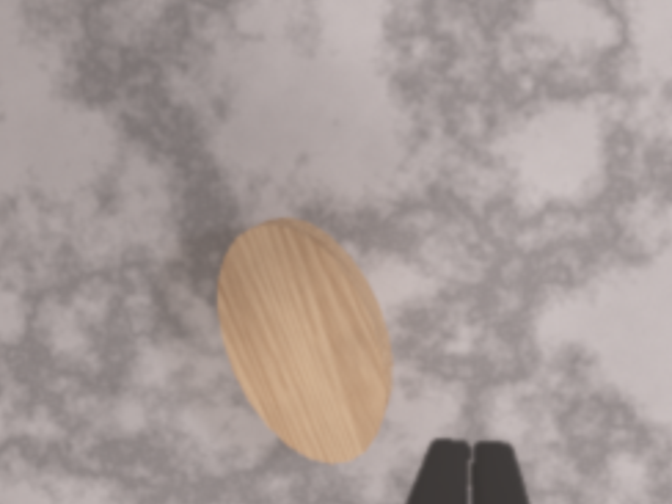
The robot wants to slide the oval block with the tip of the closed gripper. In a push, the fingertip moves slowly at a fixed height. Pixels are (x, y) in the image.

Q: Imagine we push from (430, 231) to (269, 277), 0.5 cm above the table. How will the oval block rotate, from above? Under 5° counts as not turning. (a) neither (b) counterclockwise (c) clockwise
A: b

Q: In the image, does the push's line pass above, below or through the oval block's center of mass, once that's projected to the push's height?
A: Above it

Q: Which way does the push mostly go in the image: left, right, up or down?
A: left
